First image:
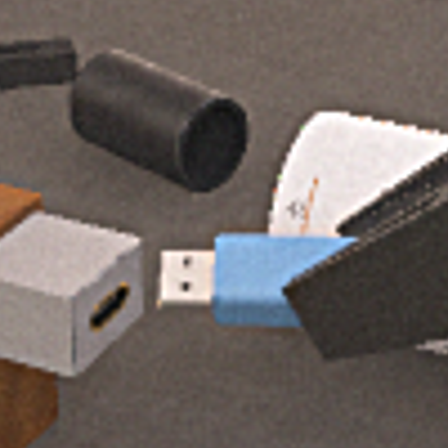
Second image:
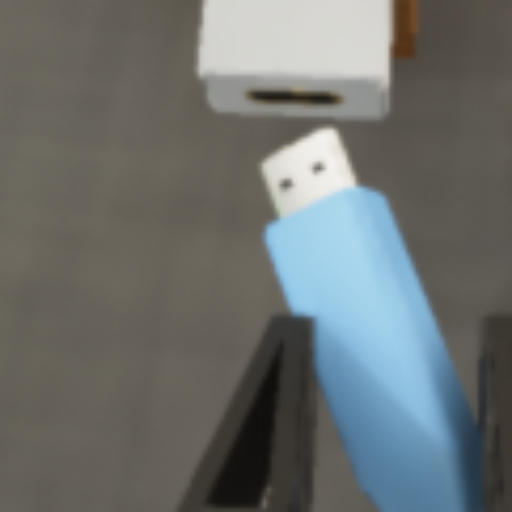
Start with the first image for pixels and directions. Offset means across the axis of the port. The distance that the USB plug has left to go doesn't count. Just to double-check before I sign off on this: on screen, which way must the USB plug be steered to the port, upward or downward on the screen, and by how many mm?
Downward, 5 mm
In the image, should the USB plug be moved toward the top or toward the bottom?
Bottom
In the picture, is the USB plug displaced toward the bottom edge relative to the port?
No
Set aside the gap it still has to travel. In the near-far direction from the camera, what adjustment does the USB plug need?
Move it farther from the camera.
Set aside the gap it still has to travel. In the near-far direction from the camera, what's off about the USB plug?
It's too near the camera.
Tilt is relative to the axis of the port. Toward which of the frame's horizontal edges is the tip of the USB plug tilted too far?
Toward the bottom edge
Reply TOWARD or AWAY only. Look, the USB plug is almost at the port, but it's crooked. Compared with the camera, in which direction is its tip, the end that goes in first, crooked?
TOWARD
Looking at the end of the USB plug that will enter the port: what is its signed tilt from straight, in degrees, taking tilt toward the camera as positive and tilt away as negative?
19°
